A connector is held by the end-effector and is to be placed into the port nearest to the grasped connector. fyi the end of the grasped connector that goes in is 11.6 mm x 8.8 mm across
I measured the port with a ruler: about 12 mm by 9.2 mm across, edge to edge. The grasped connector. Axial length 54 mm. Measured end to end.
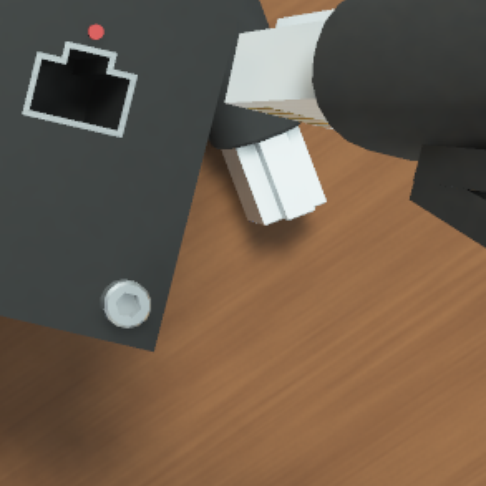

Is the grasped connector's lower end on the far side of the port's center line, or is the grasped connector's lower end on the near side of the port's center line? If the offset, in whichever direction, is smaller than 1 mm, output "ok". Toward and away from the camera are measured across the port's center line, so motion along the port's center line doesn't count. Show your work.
Tip at (288, 82), port at (79, 94)
Gap along the axis ≈ 45.2 mm
Pushed straight in, it lands at (123, 82)
Its miss has a component of 43.2 px to the far side
Scale that way ≈ 7.63 px/mm
Offset = 43.2 / 7.63 = 5.7 mm
Answer: Far side
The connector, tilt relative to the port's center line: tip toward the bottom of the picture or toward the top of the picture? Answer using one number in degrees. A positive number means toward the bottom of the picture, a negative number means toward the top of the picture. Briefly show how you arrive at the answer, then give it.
Tip at (288, 82)
20 mm back along its center line: (446, 70)
If it were straight, that would be at (416, 83)
The difference has a component of 13.2 px toward the top of the picture
At about 13.23 px/mm, that's 13.2 / 13.23 = 1.0 mm
Its tail end leans asin(1.0 / 20) = 3° that way, so its tip points toward the bottom of the picture
Answer: 3
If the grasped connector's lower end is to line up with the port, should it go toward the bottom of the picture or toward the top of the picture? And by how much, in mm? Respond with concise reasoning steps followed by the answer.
Tip at (288, 82), port at (79, 94)
Gap along the axis ≈ 45.2 mm
Pushed straight in, it lands at (123, 82)
Its miss has a component of 13.5 px toward the top of the picture
Scale that way ≈ 7.58 px/mm
Offset = 13.5 / 7.58 = 1.8 mm
Answer: Down, 1.8 mm
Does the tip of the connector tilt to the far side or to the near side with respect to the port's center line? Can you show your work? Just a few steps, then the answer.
If it were straight, the connector would be seen about 25° from end-on
It's seen about 32° from end-on
Its tail end leans 32 - 25 = 7° to the far side, so its tip points to the near side
Answer: Near side
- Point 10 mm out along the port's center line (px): (104, 95)
